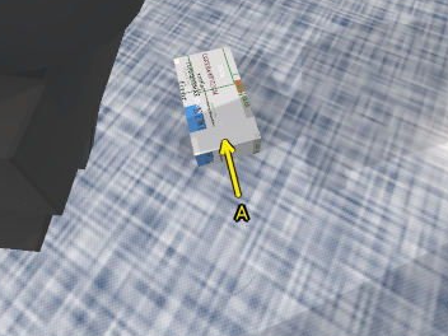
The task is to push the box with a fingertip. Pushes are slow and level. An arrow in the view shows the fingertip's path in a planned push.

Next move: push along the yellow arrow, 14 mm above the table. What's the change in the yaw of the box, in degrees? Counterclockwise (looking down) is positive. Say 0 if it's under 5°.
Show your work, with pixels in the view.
The push goes from (238, 195) to (224, 141).
In the view, it goes mostly up.
The center of mass is at (215, 103).
The push's line passes through the center of mass.
Pushing up, through the center of mass, slides it with almost no turn.
Answer: 0
